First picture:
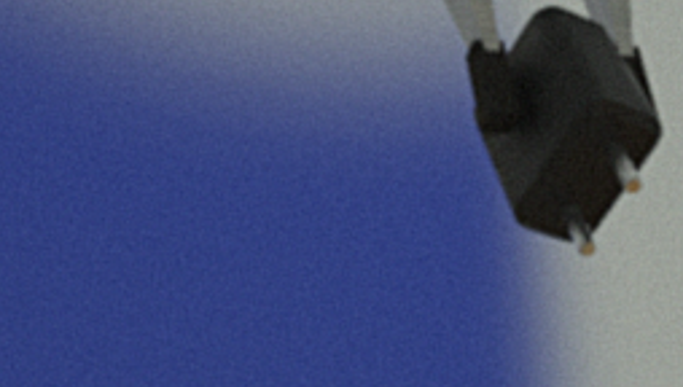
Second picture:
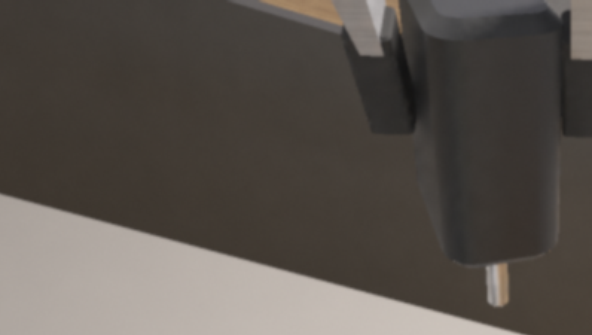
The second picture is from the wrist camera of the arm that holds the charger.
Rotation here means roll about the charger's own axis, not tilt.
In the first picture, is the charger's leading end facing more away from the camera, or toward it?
Toward
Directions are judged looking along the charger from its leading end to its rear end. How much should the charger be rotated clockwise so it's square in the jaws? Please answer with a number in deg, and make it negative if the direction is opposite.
-19
